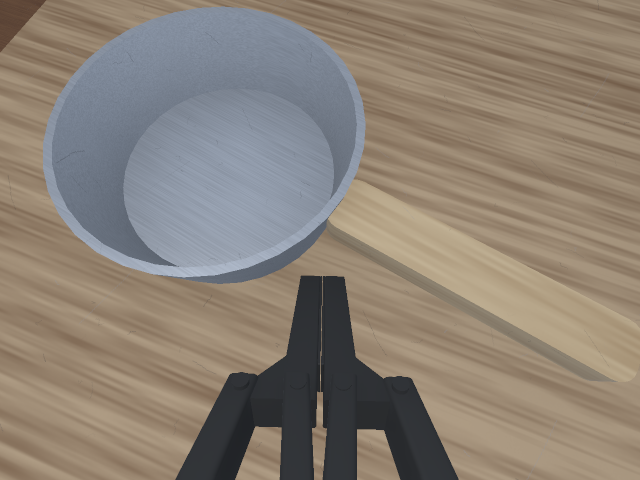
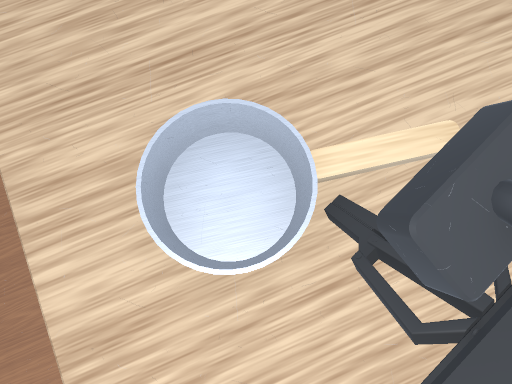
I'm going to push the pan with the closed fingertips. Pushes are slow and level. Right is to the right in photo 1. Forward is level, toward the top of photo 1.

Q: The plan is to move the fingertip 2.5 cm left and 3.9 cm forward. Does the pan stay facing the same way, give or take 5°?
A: Yes.

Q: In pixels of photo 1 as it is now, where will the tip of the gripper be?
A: [262, 197]

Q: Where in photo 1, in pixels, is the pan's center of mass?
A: [239, 168]
